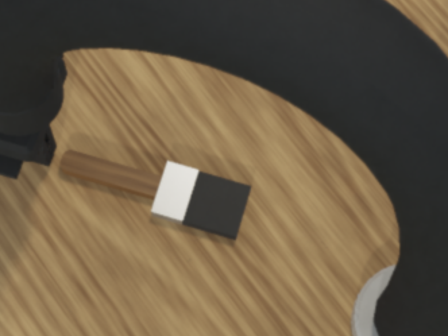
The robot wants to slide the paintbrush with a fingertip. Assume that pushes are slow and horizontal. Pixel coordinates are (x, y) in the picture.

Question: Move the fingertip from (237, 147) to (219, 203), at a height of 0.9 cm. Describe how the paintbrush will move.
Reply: It slides, and turns clockwise by about 20° (seen from above).
